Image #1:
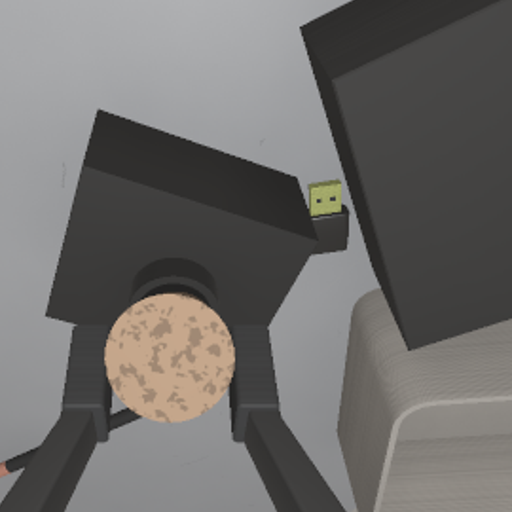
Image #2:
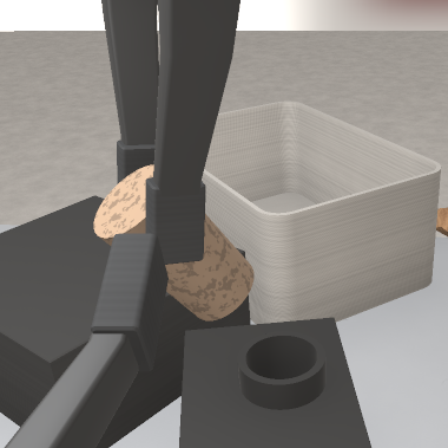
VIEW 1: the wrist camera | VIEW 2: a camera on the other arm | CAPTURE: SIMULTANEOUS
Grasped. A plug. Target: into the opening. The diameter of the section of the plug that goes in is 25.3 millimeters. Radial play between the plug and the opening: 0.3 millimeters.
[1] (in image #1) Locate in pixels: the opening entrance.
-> (173, 314)

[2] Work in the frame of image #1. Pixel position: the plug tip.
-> (175, 334)

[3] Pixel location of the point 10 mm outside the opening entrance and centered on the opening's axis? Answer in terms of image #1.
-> (173, 332)

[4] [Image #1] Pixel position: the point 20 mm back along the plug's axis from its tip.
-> (173, 343)

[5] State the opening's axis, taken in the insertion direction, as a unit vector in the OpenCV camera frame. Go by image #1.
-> [0.01, -0.68, 0.73]

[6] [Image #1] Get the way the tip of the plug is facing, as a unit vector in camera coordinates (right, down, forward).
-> [0.04, -0.16, 0.99]

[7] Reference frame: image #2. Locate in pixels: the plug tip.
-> (223, 289)

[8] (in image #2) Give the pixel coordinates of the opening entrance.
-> (281, 356)

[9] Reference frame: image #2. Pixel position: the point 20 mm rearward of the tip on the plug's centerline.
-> (185, 252)

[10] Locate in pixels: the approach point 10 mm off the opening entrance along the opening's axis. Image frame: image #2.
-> (280, 333)

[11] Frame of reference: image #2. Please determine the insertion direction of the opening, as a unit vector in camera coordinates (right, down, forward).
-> [0.02, 0.86, 0.50]

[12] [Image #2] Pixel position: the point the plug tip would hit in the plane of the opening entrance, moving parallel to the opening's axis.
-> (231, 370)

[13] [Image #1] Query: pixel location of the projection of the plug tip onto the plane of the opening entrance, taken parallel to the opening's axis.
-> (175, 268)

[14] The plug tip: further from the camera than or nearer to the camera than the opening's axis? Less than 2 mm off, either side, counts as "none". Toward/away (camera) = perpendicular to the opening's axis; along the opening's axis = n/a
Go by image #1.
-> Nearer

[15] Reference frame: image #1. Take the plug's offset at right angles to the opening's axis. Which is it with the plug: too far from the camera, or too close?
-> Too close to the camera, 19 mm.

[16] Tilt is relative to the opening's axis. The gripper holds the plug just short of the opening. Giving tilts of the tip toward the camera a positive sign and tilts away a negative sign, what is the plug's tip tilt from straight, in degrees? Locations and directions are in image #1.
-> -34°

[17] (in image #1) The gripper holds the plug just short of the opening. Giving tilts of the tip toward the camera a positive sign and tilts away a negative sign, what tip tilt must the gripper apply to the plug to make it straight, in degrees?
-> +34°

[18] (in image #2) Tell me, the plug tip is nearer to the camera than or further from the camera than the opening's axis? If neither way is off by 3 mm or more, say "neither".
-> Nearer
